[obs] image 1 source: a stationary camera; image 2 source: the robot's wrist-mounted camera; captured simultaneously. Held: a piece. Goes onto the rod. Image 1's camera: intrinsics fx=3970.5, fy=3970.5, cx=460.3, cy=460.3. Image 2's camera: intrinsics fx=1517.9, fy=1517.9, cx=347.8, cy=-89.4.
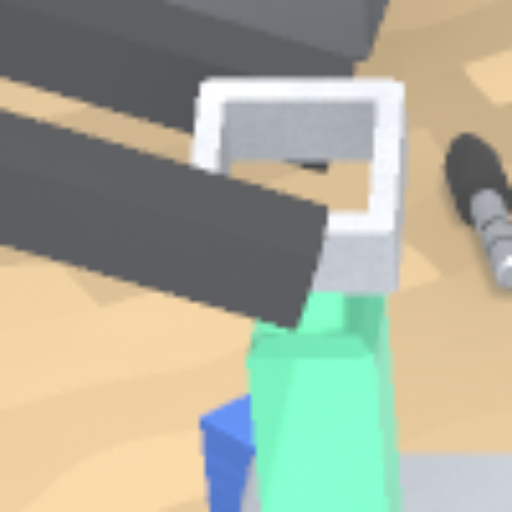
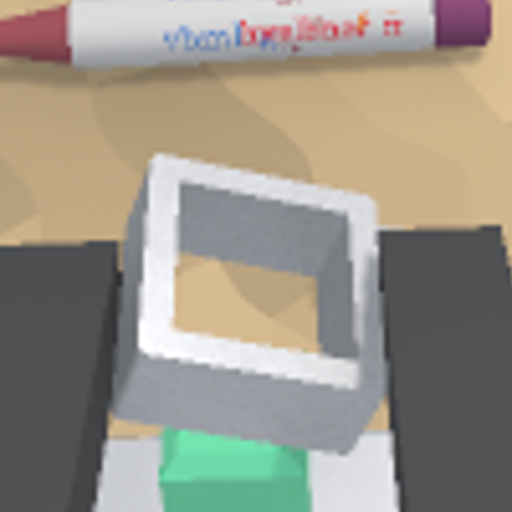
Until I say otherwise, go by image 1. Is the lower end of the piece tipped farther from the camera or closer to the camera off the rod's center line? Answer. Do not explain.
Farther

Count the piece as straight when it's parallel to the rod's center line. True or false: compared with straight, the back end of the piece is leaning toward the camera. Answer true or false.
true

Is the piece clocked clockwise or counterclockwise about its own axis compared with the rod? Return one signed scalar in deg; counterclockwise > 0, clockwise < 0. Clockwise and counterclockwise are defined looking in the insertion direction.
1

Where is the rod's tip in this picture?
[315, 312]

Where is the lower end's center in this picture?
[301, 217]

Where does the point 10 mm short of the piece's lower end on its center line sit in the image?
[296, 162]

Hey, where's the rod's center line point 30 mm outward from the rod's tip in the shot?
[297, 100]

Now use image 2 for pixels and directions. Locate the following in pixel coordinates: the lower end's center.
[234, 333]

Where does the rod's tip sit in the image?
[234, 403]

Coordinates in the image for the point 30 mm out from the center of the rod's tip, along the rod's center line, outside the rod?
[218, 236]

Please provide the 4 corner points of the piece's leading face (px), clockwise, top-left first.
[125, 219], [341, 260], [353, 458], [108, 420]

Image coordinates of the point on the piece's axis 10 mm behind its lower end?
[262, 276]

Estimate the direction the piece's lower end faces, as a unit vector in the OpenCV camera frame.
[-0.33, 0.76, 0.57]

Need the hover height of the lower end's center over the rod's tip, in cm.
1.42 cm

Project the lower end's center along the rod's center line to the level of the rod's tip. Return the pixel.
[241, 407]

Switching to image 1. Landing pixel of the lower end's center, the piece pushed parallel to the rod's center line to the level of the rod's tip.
[310, 315]

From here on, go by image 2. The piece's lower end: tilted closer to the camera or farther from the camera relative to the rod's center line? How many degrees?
0 degrees
